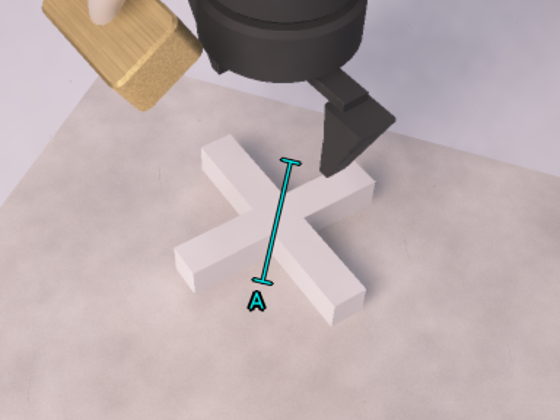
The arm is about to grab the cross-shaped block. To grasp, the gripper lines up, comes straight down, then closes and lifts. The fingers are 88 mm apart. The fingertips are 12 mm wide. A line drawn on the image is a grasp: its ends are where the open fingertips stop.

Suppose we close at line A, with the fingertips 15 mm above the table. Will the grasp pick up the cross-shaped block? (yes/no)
yes
